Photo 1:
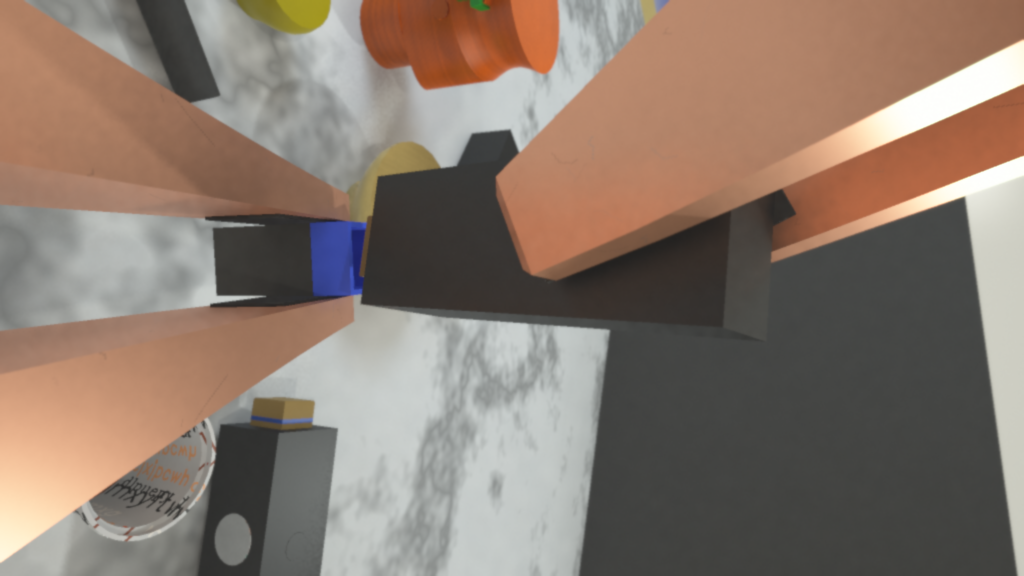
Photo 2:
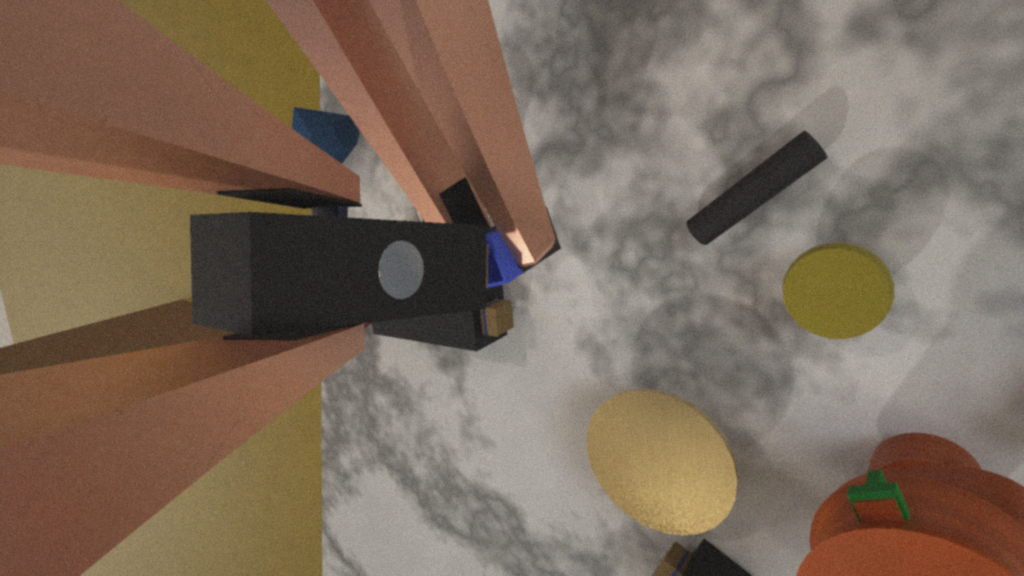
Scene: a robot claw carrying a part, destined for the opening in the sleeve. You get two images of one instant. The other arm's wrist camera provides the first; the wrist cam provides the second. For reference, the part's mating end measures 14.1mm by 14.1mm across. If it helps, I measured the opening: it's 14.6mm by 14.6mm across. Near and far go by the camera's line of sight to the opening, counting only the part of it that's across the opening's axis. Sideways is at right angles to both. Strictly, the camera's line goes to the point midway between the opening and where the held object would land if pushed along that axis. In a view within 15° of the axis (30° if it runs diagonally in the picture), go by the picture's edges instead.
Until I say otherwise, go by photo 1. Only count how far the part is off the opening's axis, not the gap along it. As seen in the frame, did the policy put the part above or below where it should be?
Above

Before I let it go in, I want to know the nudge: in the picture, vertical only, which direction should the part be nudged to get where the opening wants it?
Down

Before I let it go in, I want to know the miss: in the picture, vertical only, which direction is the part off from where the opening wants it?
Up

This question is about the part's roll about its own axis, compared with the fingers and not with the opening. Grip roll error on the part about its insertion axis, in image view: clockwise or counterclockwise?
clockwise

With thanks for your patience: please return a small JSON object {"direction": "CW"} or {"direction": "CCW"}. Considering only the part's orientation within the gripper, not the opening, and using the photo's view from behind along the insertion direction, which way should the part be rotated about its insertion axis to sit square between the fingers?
{"direction": "CCW"}

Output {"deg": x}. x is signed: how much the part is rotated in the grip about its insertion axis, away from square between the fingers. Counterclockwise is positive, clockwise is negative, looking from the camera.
{"deg": -2}

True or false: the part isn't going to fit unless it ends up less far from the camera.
False

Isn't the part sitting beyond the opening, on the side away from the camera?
No

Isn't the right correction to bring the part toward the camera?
No

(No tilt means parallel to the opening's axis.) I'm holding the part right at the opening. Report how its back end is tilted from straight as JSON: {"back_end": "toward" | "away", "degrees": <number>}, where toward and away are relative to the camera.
{"back_end": "toward", "degrees": 18}

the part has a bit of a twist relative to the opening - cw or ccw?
cw

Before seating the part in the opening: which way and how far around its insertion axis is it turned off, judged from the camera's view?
clockwise 12°
